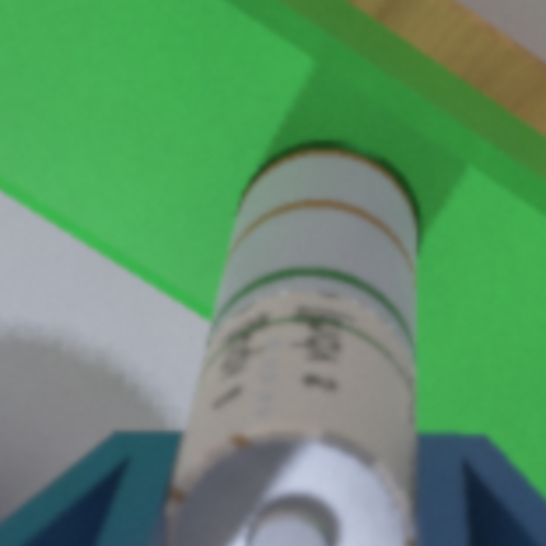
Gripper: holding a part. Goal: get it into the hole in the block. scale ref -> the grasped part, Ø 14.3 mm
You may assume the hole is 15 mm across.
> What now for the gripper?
It's lined up and straight, so guide it straight in.
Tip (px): (326, 235)
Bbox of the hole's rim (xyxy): [236, 139, 422, 315]
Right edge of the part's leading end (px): (415, 245)
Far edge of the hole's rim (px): (319, 315)
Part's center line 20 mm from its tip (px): (314, 334)
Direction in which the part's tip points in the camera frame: [0.01, -0.43, 0.90]
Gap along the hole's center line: 2.1 mm
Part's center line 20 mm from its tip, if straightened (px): (314, 333)
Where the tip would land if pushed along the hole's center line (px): (327, 226)
